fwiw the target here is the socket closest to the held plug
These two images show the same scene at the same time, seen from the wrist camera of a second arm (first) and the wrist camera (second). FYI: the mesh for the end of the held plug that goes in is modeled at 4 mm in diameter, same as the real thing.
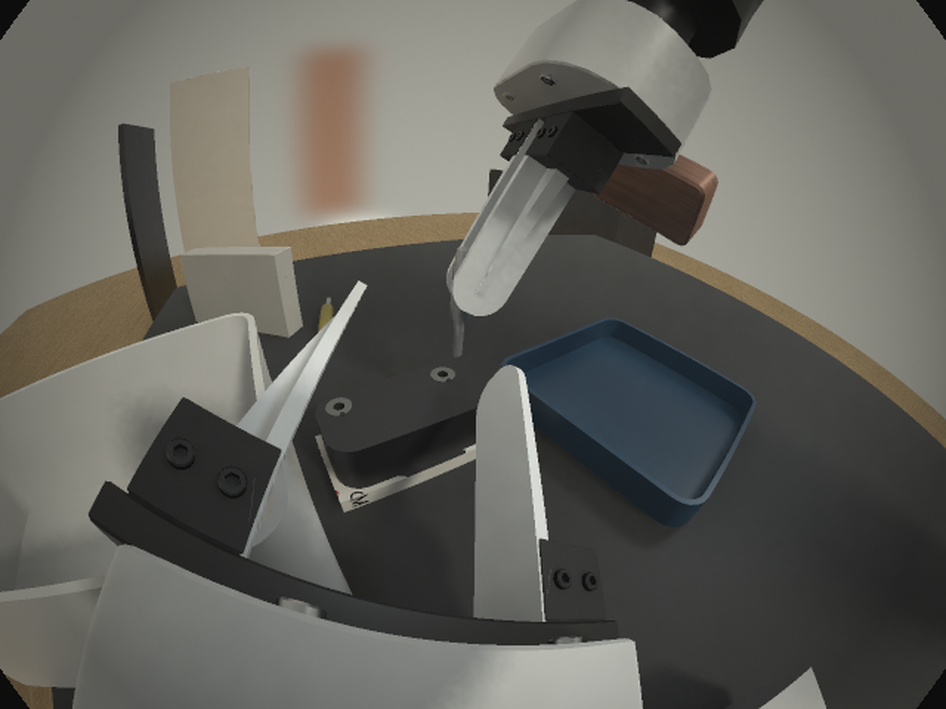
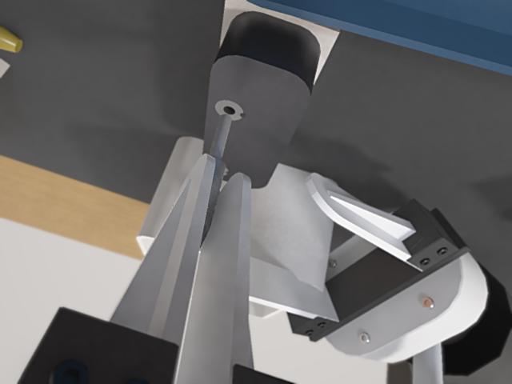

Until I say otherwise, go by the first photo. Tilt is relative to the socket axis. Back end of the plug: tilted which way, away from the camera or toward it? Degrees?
Toward the camera, 3.3°
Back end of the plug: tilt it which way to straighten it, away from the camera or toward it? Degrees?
Away from the camera, 3.3°
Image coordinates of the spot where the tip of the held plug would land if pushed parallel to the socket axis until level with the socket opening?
[456, 370]
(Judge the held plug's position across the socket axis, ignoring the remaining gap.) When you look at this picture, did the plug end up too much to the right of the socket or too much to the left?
right
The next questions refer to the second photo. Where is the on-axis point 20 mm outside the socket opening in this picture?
[212, 157]
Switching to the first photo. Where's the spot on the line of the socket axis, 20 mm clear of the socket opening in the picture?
[443, 331]
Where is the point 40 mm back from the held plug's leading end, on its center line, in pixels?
[464, 262]
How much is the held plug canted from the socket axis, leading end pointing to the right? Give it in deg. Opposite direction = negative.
-1.5
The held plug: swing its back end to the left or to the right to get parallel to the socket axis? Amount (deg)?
left, 1.5 deg
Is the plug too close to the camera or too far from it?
Too far
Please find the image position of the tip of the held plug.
[456, 354]
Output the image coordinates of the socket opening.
[442, 374]
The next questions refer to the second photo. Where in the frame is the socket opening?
[229, 110]
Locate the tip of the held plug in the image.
[226, 116]
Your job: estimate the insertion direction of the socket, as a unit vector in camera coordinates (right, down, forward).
[0.24, -0.86, 0.44]
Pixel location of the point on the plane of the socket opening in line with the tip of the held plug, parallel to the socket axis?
[232, 99]
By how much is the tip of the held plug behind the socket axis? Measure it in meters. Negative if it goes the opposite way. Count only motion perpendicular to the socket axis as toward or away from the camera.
-0.0063
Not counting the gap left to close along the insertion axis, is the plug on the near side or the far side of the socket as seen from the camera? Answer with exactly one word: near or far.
near
